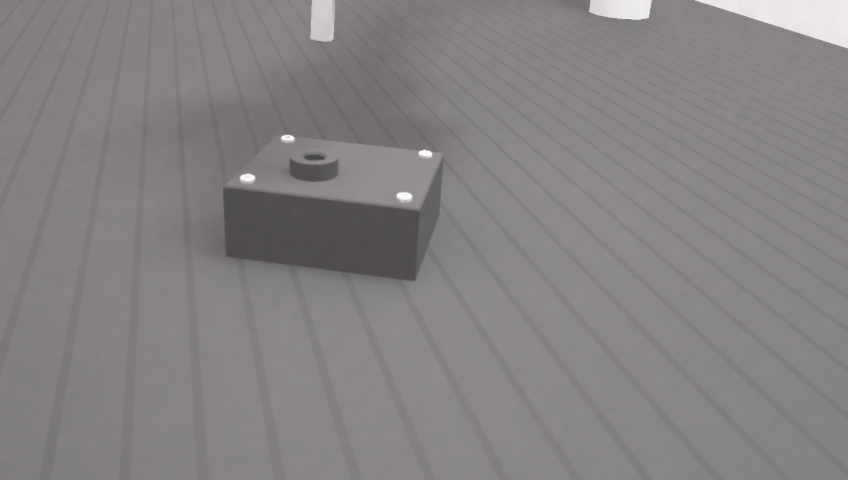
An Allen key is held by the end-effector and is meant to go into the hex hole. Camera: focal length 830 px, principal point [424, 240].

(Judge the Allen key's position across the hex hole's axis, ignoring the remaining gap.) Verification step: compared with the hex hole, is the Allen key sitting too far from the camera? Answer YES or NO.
YES
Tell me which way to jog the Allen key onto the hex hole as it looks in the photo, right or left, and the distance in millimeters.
Left, 2 millimeters
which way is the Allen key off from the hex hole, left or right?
right
